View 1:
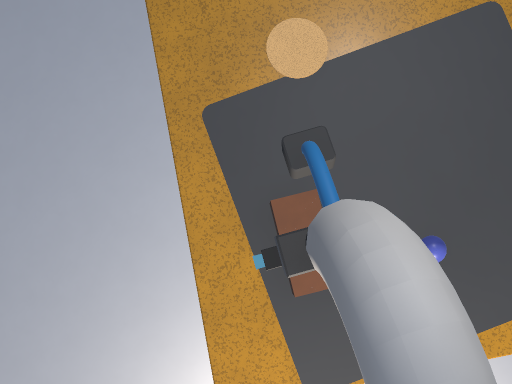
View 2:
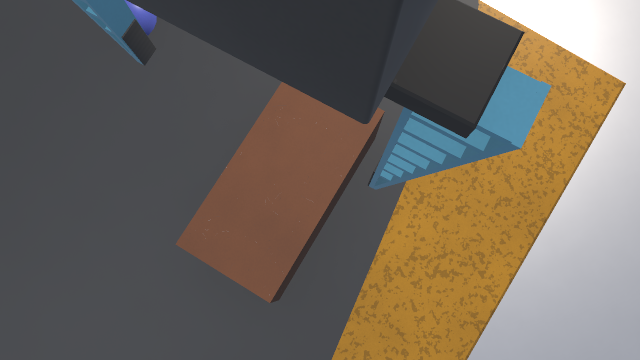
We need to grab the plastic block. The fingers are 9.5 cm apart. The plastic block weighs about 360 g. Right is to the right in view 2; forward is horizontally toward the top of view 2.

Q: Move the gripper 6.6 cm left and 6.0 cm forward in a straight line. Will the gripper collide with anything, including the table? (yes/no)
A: no
